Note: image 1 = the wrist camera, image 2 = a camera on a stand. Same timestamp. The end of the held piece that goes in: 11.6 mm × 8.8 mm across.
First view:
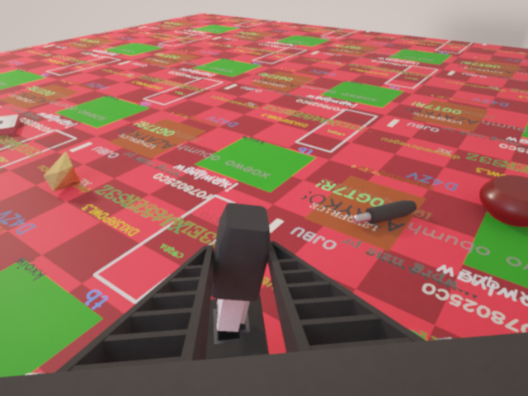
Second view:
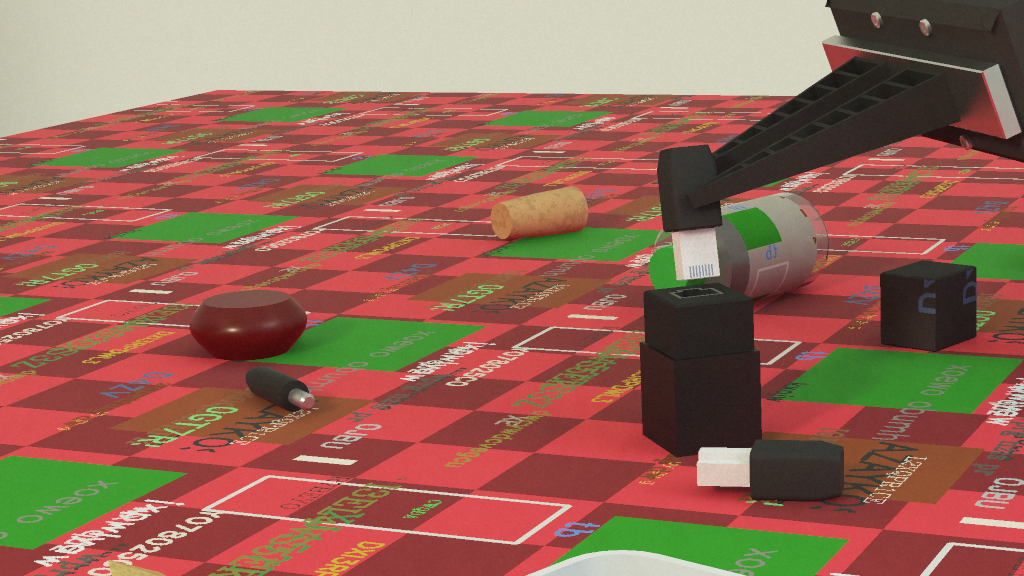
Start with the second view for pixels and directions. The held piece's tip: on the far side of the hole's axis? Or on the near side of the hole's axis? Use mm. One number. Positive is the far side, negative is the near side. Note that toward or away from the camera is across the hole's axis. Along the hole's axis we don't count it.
0
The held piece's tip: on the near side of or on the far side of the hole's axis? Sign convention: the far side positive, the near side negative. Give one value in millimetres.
0
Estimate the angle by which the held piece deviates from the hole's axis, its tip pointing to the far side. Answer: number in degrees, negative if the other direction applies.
-11
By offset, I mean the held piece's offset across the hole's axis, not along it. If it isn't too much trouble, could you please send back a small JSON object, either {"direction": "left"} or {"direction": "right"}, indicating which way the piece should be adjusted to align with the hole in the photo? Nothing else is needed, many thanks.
{"direction": "left"}
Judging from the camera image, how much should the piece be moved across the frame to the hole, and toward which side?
1 mm toward the left
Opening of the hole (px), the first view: (228, 324)
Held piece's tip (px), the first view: (227, 317)
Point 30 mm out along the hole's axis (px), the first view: (221, 255)
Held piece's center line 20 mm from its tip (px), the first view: (236, 270)
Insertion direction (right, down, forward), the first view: [0.01, 0.84, 0.54]
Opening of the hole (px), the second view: (696, 293)
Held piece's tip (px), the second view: (698, 278)
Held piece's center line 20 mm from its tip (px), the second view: (691, 212)
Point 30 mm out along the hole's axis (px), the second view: (693, 195)
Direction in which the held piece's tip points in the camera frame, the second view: [0.11, 0.99, 0.01]
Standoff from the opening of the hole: 4 mm
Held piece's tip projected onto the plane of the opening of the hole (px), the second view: (698, 293)
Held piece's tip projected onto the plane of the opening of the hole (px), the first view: (228, 326)
